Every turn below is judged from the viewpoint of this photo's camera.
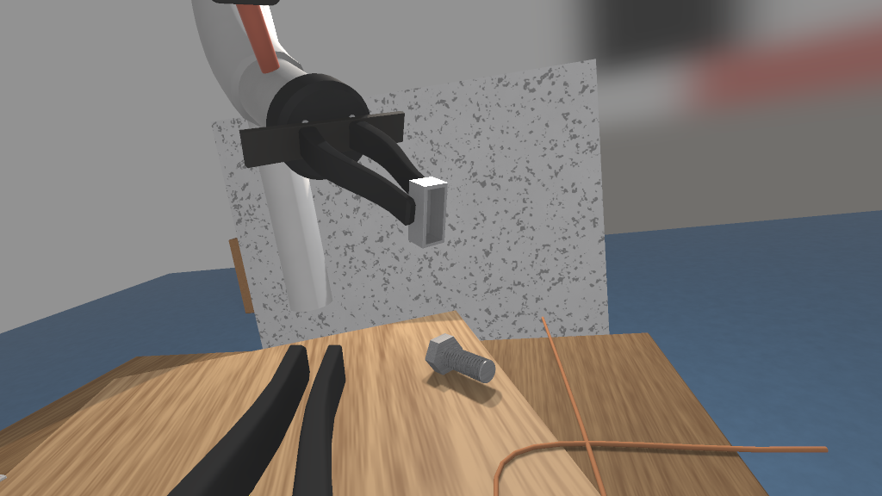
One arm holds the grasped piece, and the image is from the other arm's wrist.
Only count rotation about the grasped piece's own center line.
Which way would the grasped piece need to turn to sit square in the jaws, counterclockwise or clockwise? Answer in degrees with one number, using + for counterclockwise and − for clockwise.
3.6
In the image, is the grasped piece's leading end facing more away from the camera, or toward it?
toward
